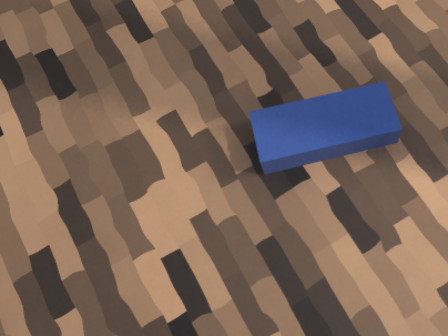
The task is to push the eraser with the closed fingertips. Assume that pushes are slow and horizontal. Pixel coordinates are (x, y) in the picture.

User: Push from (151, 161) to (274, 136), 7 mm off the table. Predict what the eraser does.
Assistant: It slides along with almost no turn.
